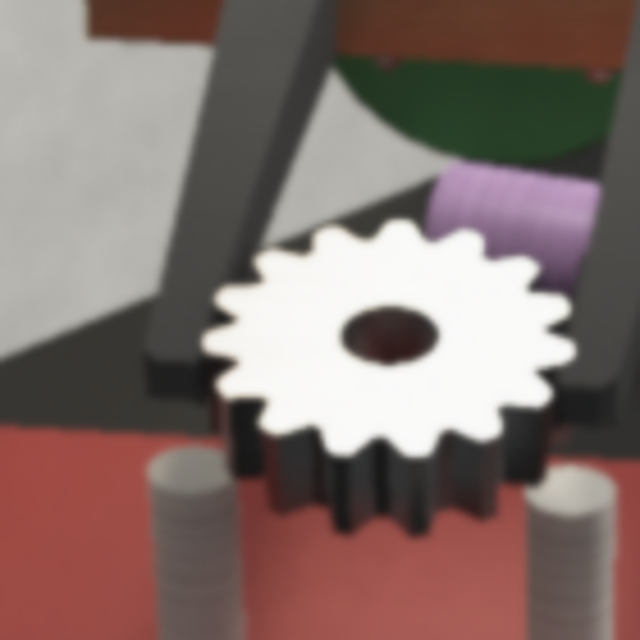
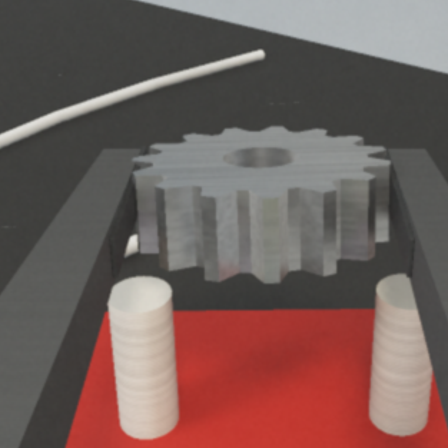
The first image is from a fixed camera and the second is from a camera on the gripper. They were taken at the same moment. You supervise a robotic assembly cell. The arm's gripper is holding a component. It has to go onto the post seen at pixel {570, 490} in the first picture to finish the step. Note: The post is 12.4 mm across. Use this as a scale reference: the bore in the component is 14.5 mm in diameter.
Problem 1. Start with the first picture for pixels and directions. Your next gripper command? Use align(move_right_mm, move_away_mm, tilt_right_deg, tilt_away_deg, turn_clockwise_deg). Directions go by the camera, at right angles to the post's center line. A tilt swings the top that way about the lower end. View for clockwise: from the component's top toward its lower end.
align(24.5, 1.2, 0, 9, 0)
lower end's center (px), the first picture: (391, 420)
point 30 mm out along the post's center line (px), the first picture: (572, 299)
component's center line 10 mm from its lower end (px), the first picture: (390, 363)
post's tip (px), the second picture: (139, 294)
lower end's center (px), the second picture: (262, 230)
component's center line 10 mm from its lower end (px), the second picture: (261, 181)
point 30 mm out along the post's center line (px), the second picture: (128, 155)
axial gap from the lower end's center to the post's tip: 11.9 mm
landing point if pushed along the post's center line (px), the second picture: (263, 281)
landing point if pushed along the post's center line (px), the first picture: (393, 495)
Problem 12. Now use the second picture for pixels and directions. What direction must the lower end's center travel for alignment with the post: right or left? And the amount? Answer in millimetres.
left, 24.5 mm
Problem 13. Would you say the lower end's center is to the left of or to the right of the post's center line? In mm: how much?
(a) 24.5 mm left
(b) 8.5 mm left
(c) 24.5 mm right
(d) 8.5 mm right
c
